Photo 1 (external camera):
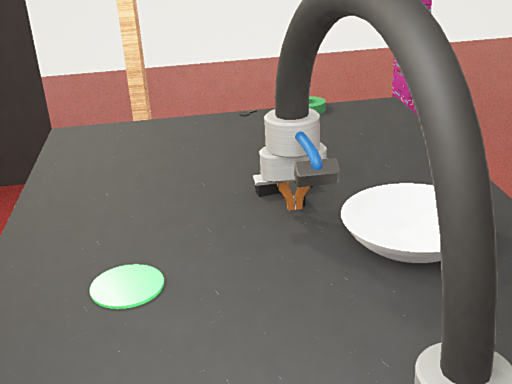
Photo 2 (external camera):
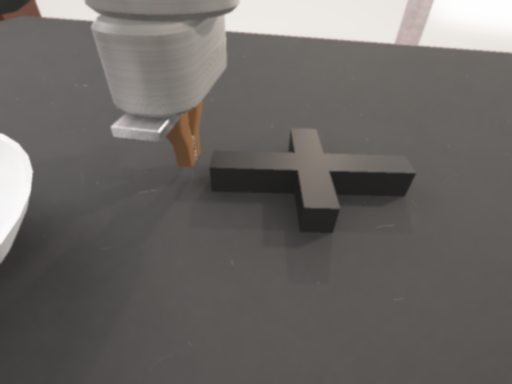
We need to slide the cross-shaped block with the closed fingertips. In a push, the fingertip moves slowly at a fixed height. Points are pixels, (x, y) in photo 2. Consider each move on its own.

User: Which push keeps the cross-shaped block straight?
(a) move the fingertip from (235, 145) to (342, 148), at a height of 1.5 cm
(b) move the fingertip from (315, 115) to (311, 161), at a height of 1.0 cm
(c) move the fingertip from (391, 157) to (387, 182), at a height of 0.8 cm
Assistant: (b)
